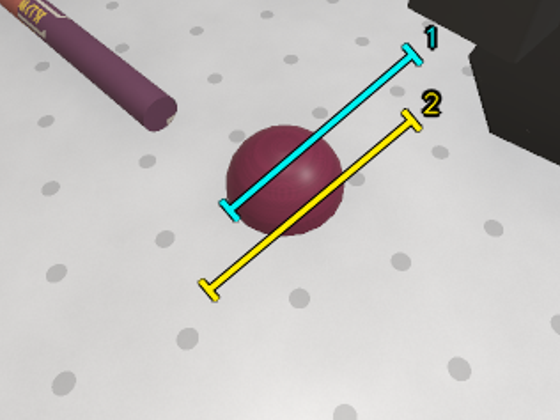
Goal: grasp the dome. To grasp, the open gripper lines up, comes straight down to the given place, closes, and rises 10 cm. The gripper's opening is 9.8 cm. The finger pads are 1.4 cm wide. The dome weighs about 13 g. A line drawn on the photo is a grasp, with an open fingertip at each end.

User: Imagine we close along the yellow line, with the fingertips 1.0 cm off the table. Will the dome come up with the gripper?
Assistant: No.
